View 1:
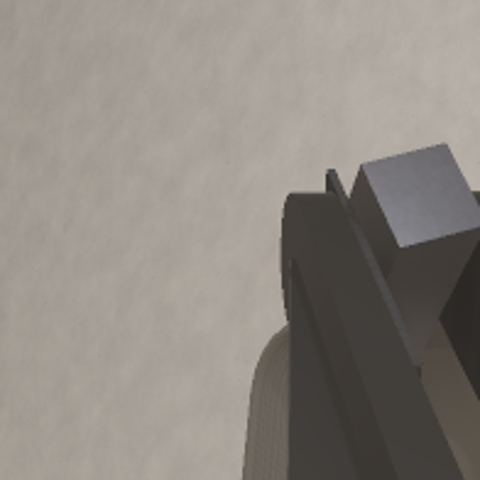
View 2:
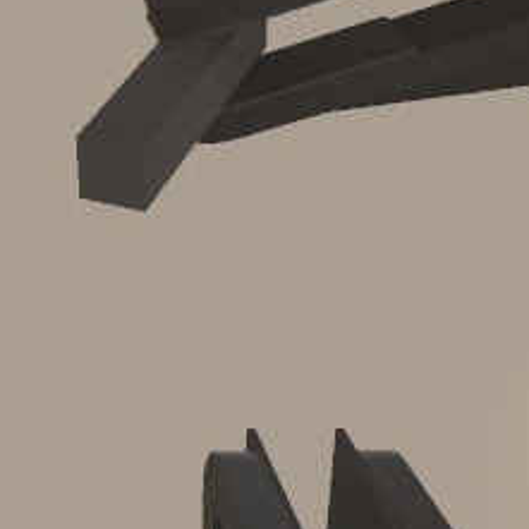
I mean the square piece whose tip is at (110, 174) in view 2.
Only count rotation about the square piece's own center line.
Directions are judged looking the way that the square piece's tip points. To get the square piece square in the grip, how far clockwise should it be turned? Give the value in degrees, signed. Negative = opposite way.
14.7
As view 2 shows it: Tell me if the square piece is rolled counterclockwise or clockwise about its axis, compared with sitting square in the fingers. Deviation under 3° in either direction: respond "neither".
clockwise
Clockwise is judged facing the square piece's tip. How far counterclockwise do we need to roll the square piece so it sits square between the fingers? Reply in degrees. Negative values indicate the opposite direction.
14.7
